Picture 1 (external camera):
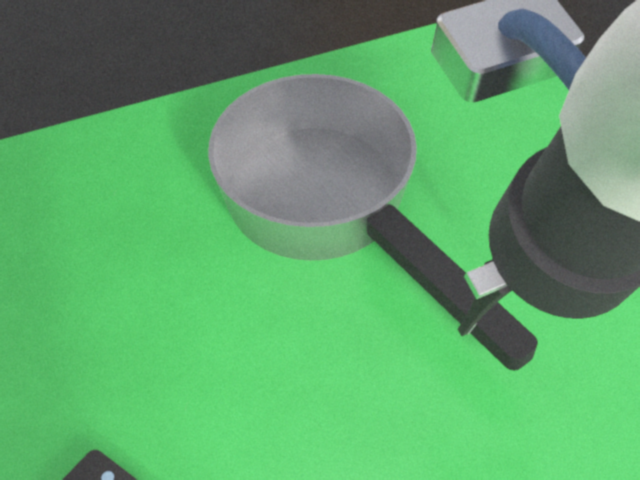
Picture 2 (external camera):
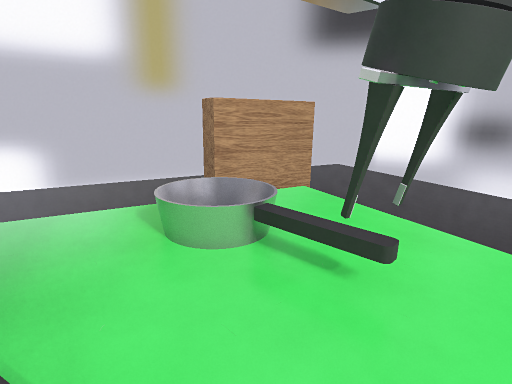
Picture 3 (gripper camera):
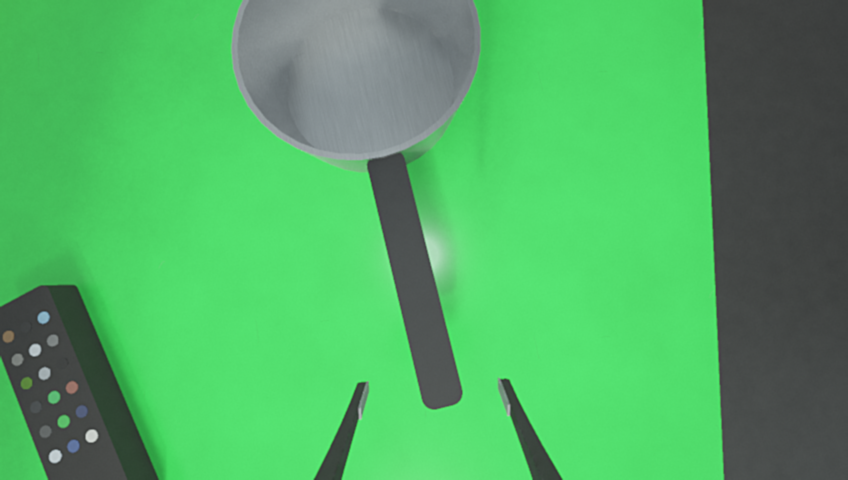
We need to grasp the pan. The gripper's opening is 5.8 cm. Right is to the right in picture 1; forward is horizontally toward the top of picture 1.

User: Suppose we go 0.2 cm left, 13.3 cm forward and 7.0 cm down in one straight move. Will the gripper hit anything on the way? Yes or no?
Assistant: Yes
